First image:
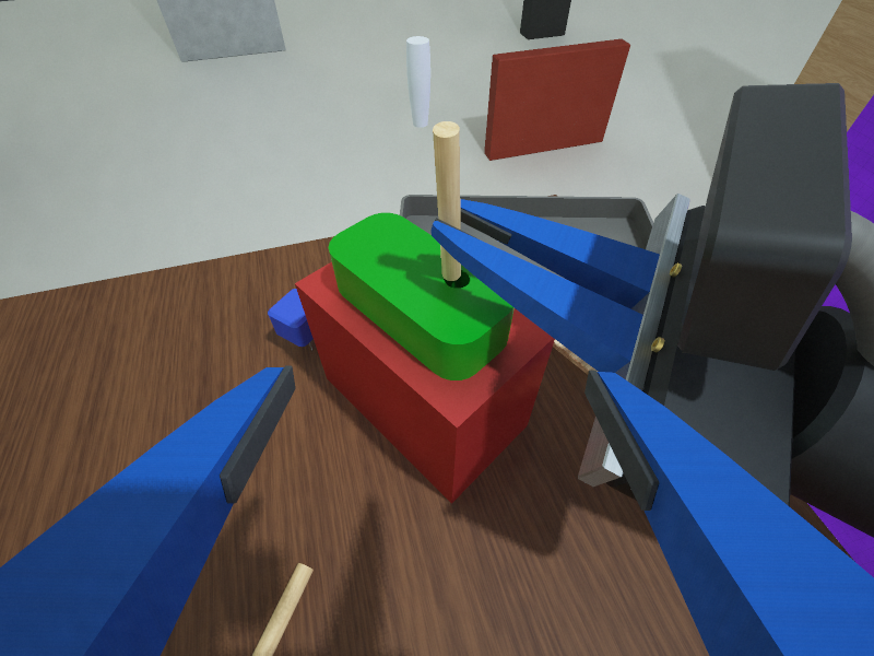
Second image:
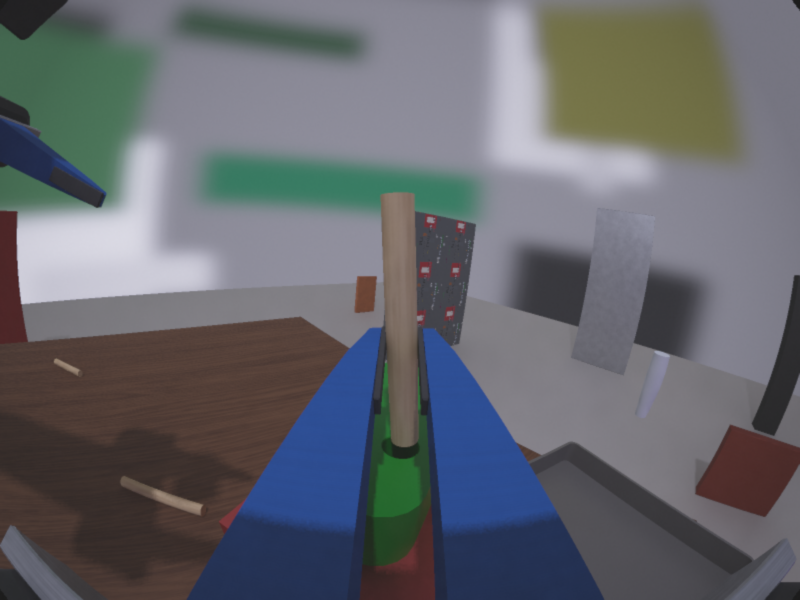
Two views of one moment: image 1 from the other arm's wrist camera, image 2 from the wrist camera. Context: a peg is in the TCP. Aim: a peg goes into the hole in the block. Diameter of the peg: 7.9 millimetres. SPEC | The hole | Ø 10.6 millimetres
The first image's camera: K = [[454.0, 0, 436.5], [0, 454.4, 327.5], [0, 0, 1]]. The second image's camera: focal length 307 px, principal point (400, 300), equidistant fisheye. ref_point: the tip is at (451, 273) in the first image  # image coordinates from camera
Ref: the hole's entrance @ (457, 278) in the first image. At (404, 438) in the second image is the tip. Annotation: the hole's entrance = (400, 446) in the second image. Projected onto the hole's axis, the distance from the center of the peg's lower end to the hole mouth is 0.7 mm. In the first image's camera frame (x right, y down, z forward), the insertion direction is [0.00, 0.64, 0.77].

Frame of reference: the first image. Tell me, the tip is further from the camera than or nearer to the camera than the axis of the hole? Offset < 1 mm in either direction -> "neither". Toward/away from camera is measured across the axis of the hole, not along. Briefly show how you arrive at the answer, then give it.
The first image: tip at (451, 273), hole at (457, 278)
The second image: tip at (404, 438), hole at (400, 446)
Let g be the gap along the axis, d the offset away from the first image's camera, and s the offset to the right in the first image
s ≈ -2.4 mm
In the first image it looks 2.0 mm out along the axis: 0.72 g + 0.7 d + 0.01 s = 2.0
In the second image it looks 0.9 mm across the axis (right is positive): 0.89 d + 0.45 s = 0.9
Solving: g = 0.6 mm, d = 2.2 mm
So: further
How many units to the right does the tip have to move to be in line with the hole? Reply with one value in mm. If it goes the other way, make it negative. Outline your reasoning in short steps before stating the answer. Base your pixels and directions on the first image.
Tip at (451, 273), hole at (457, 278)
Gap along the axis ≈ 0.7 mm
Pushed straight in, it lands at (451, 274)
Its miss has a component of 5.7 px to the left
Scale that way ≈ 2.39 px/mm
Offset = 5.7 / 2.39 = 2.4 mm
So: 2.4
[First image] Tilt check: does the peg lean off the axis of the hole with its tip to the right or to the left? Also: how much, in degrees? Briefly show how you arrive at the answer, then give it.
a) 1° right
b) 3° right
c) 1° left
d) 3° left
Tip at (451, 273)
50 mm back along its center line: (447, 175)
If it were straight, that would be at (455, 164)
The difference has a component of 6.6 px to the left
At about 3.02 px/mm, that's 6.6 / 3.02 = 2.2 mm
Its back end leans asin(2.2 / 50) = 3° that way, so its tip points to the right
So: b
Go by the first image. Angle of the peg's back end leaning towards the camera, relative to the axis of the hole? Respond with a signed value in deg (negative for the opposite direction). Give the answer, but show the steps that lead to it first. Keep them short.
Tip at (451, 273)
50 mm back along its center line: (447, 175)
If it were straight, that would be at (455, 164)
The difference has a component of 10.5 px nearer to the camera
At about 1.66 px/mm, that's 10.5 / 1.66 = 6.3 mm
Its back end leans asin(6.3 / 50) = 7° that way, so its tip points further from the camera
So: 7
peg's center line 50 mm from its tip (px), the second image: (399, 265)
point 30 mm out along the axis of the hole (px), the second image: (413, 351)
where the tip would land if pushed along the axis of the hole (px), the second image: (404, 440)
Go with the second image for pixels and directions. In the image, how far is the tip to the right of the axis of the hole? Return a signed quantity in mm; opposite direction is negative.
0.9
